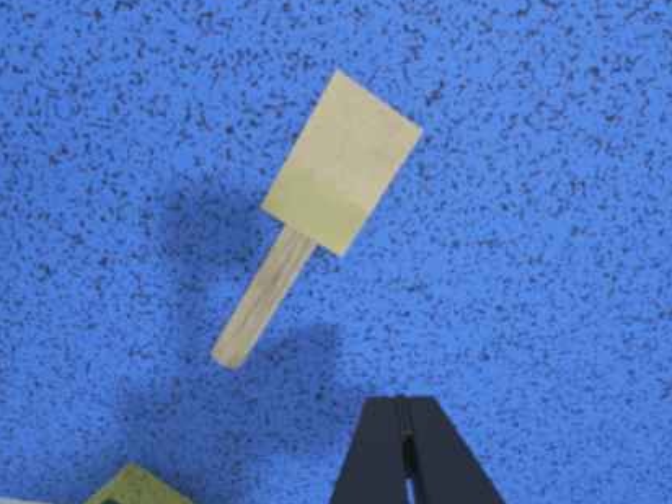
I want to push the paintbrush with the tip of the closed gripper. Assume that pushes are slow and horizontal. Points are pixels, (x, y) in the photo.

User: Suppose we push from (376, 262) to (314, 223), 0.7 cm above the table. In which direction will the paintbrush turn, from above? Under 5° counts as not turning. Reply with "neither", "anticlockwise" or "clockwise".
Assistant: neither
